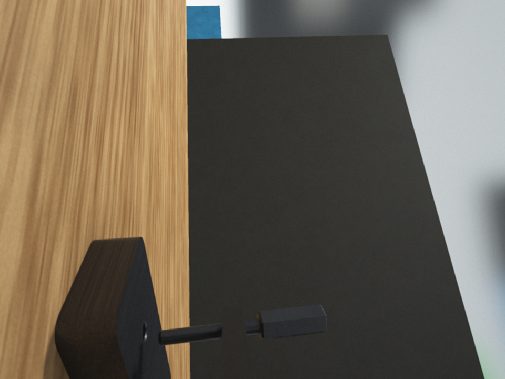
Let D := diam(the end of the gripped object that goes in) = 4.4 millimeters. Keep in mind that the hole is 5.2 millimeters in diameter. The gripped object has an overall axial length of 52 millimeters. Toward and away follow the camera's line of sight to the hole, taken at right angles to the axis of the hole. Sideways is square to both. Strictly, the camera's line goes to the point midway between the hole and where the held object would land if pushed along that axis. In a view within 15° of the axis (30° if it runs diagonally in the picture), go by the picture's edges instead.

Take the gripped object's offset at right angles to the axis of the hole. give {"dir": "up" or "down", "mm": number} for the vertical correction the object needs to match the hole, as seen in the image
{"dir": "up", "mm": 2.2}
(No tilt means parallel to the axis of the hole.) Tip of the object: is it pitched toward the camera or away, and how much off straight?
Toward, 8°
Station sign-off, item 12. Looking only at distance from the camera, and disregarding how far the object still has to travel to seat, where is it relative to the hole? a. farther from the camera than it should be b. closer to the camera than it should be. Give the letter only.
b
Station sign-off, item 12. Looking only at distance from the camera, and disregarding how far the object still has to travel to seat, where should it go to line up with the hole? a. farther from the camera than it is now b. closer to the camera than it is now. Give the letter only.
a
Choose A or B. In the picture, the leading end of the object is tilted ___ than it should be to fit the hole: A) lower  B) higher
A
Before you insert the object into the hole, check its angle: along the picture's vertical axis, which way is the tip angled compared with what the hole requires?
Down
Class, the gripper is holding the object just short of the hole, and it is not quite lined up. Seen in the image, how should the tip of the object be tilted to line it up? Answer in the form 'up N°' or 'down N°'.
up 2°
